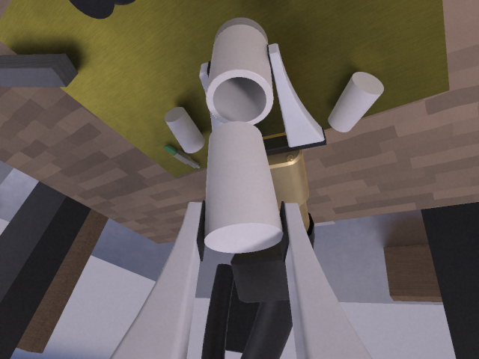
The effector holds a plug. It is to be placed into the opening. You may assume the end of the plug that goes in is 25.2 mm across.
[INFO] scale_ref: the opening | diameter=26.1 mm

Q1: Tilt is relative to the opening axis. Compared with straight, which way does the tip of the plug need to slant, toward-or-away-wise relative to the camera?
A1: Away from the camera

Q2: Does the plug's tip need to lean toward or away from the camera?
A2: It needs to lean away from the camera.

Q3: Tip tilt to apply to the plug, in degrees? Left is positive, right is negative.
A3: -5°

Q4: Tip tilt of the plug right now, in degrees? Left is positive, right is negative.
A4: +5°

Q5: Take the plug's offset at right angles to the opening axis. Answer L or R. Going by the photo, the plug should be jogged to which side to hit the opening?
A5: R

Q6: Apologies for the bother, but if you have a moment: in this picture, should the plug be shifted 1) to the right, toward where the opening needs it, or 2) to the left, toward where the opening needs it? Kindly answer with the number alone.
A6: 1
